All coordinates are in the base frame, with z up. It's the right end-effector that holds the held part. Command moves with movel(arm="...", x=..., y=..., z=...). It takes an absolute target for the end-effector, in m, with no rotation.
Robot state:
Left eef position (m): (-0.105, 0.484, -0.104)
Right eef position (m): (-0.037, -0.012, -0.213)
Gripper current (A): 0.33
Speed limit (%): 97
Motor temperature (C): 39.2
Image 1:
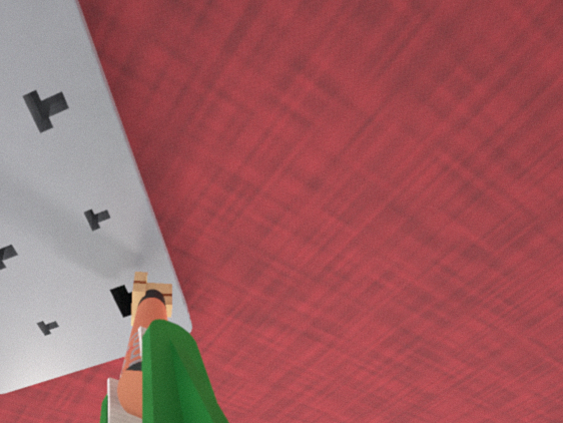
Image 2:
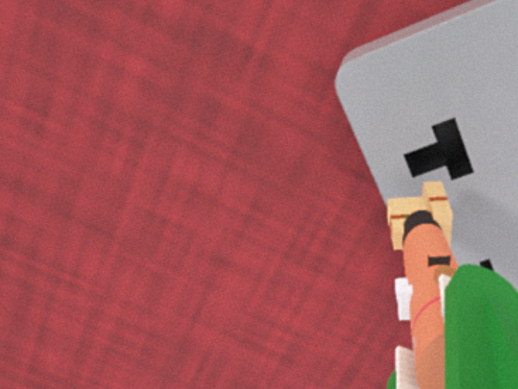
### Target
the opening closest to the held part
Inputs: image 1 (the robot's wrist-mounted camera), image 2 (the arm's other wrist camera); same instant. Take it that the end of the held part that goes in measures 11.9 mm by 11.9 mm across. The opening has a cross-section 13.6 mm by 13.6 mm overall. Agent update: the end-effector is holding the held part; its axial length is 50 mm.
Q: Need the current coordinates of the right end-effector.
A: (-0.037, -0.012, -0.213)
